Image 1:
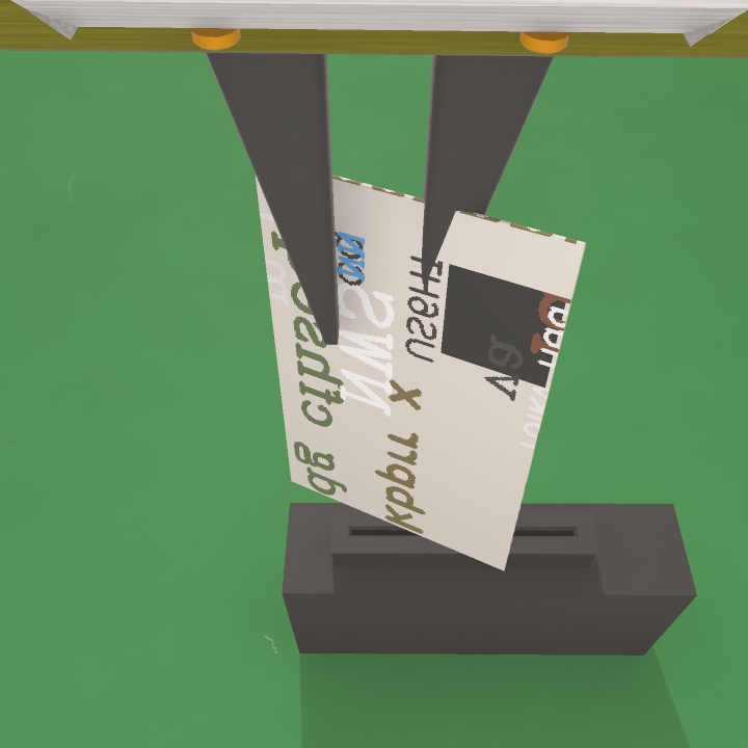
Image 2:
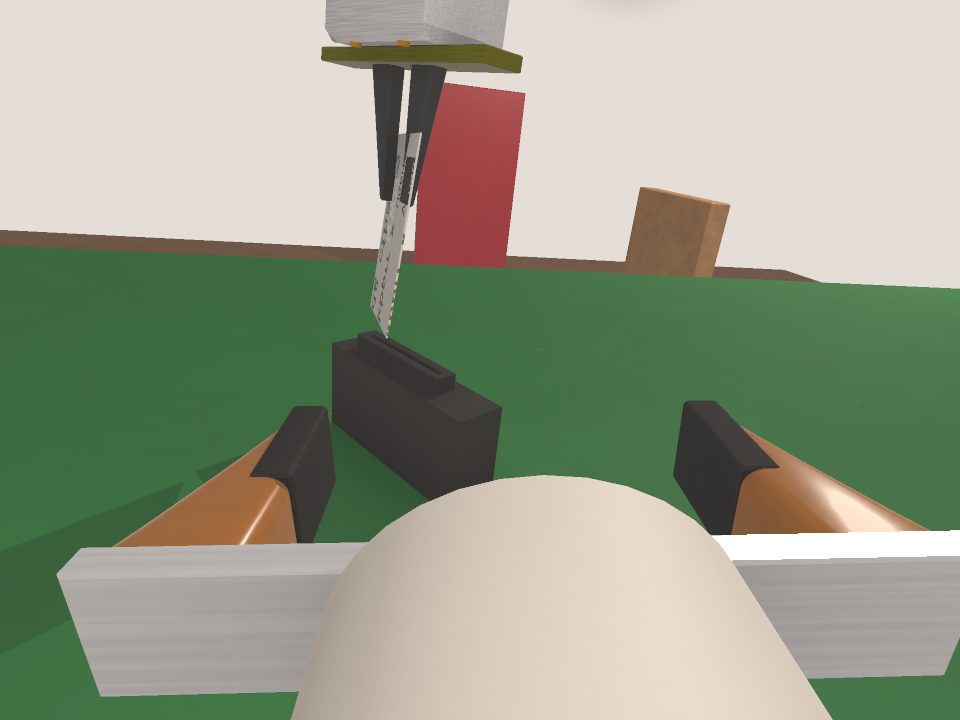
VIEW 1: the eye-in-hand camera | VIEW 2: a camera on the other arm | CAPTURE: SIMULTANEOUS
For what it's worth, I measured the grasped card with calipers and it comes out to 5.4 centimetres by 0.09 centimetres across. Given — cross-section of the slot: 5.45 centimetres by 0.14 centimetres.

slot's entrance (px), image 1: [463, 531]
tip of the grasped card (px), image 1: [393, 522]
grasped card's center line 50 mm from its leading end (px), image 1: [400, 368]
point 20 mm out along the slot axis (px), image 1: [470, 492]
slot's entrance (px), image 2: [403, 352]
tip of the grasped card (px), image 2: [378, 320]
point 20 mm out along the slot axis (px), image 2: [405, 312]
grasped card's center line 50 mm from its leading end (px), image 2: [394, 216]
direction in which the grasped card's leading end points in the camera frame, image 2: [-0.21, 0.93, 0.30]
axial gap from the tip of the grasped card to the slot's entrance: 11.1 mm
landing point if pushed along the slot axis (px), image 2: [377, 342]
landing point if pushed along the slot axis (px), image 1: [392, 543]
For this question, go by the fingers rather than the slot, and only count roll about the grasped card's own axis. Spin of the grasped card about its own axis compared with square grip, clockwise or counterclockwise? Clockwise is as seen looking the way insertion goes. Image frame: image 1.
clockwise
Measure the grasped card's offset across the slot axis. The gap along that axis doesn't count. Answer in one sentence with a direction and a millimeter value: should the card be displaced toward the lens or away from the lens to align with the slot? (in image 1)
It should be displaced 5.3 mm away from the lens.
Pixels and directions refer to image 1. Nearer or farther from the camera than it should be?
nearer
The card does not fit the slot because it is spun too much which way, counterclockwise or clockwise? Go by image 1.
clockwise
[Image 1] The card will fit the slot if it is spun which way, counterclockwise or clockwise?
counterclockwise
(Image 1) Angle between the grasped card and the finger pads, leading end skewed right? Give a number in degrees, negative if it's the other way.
0
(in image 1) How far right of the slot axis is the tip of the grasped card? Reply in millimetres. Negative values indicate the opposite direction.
-16.6
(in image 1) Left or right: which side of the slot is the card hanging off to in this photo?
left
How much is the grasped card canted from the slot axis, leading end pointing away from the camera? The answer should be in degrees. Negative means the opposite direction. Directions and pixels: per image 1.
-8
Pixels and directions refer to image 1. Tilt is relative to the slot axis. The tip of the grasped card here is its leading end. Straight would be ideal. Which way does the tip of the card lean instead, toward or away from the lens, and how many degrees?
Toward the lens, 8°
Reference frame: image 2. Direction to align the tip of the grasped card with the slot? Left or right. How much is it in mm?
right, 12.5 mm
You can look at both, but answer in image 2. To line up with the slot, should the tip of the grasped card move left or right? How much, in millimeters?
right, 12.5 mm
